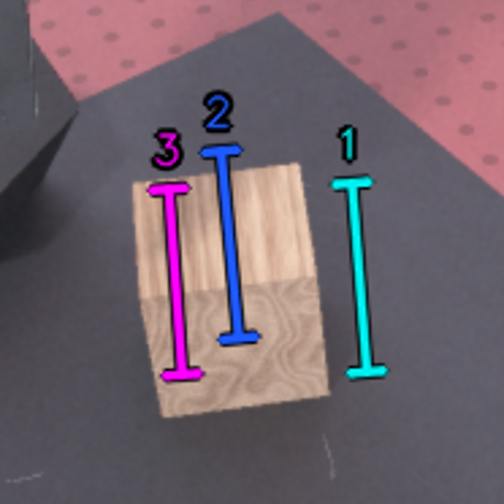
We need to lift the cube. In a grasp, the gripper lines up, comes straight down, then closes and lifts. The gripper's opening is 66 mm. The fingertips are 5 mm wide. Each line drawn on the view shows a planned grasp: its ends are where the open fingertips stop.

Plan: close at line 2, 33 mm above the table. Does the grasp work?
Yes.
